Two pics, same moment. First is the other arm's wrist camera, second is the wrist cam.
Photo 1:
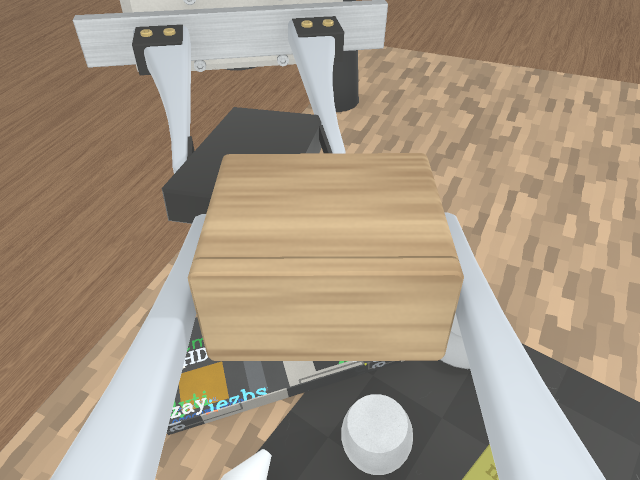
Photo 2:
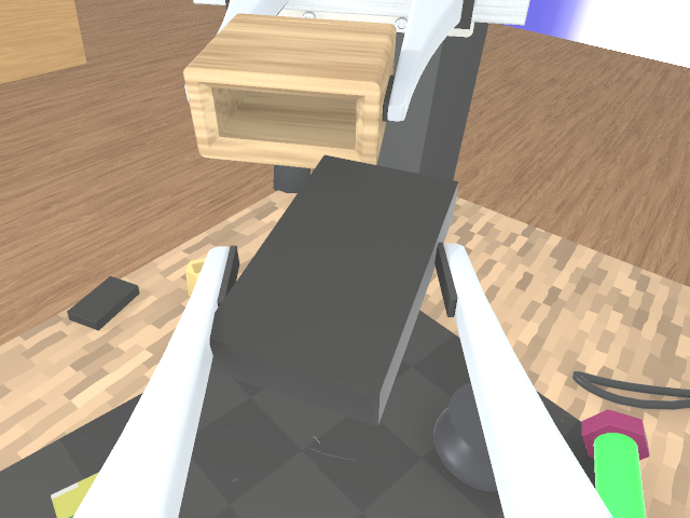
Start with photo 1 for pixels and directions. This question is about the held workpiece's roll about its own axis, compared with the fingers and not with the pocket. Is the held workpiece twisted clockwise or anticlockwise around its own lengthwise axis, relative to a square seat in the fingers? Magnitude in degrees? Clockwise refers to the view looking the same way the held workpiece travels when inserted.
Anticlockwise, 1°

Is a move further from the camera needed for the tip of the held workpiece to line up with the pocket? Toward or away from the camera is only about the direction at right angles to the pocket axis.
No

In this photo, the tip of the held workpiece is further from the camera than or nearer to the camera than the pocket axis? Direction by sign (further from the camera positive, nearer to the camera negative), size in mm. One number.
12.5

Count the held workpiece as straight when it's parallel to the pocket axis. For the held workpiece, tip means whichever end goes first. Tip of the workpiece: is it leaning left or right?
Left.

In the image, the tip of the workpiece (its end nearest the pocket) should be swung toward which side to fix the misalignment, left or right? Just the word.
right

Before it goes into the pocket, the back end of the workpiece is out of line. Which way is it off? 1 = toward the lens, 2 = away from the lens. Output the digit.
2
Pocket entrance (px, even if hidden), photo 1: [325, 196]
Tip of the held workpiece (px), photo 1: [221, 213]
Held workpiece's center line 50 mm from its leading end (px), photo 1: [279, 124]
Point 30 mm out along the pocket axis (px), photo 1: [324, 127]
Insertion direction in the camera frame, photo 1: [-0.01, 0.65, -0.76]
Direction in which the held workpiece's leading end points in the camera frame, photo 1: [-0.20, 0.59, -0.78]
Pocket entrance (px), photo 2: [282, 123]
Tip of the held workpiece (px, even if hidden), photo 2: [389, 183]
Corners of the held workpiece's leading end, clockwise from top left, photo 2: [328, 156], [455, 181], [451, 212], [330, 185]
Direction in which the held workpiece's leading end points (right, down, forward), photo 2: [0.35, -0.67, 0.65]
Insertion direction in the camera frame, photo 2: [0.16, -0.66, 0.73]
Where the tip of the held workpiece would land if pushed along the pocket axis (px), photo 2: [392, 169]
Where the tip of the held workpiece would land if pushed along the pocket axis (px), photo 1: [217, 229]
